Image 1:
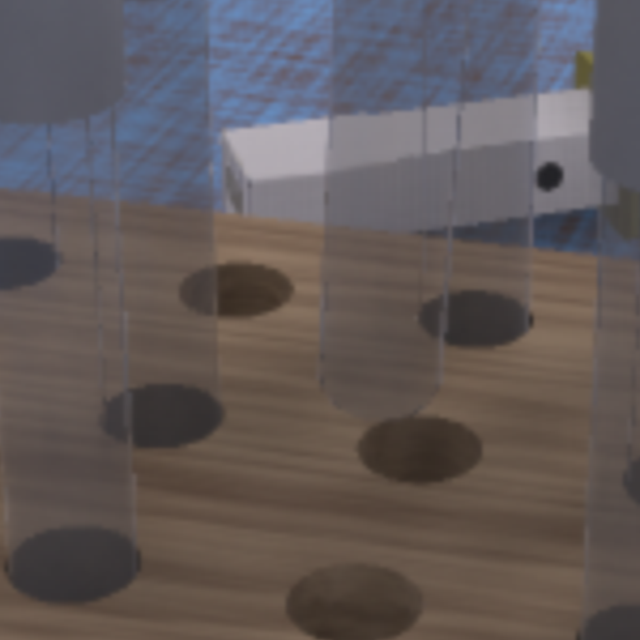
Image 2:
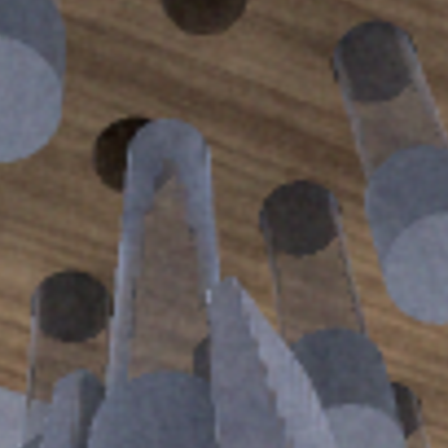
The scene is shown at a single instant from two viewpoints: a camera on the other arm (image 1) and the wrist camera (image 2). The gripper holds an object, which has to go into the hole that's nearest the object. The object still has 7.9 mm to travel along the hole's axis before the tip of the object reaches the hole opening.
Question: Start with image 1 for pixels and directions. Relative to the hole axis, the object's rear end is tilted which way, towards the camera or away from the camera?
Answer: Towards
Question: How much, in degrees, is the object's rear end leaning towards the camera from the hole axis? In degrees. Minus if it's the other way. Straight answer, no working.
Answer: 8
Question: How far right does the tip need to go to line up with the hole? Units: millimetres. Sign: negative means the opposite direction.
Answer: 3.1
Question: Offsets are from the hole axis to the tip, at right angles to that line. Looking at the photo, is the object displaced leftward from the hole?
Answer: Yes
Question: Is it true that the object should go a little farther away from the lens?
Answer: Yes
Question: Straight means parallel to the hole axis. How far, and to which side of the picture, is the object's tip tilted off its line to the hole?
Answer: 3° to the left
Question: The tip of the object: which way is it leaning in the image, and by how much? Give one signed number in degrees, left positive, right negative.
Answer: 3°
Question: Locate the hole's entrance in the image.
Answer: [420, 448]
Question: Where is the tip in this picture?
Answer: [378, 385]
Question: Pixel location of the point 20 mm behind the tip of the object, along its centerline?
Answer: [392, 160]
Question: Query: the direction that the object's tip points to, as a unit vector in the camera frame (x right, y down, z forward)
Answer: [-0.07, 0.79, 0.61]
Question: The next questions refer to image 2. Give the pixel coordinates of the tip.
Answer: [169, 157]
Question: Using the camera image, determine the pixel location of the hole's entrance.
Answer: [135, 156]
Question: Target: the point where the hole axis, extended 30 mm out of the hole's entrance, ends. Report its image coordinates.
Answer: [137, 276]
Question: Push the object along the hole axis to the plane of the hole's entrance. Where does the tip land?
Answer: [167, 129]
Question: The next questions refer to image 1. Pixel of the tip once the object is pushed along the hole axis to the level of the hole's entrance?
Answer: [378, 475]
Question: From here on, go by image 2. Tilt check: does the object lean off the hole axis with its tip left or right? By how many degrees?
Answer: 1 degree right
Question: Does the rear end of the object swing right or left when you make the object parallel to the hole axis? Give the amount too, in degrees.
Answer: 1 degree right
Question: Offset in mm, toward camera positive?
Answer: 3.1 mm
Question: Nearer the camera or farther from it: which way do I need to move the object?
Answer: Farther from it.
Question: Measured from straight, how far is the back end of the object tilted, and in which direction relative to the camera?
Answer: 8°, toward the camera
